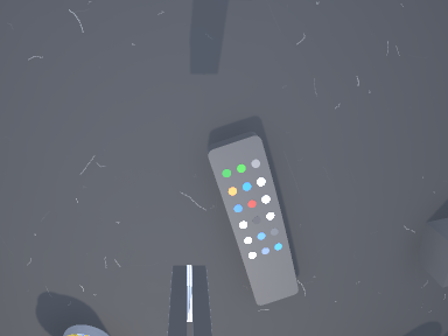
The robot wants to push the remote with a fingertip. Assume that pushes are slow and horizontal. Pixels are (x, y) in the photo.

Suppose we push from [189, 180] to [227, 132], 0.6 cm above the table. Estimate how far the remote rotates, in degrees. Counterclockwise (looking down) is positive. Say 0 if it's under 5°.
-13
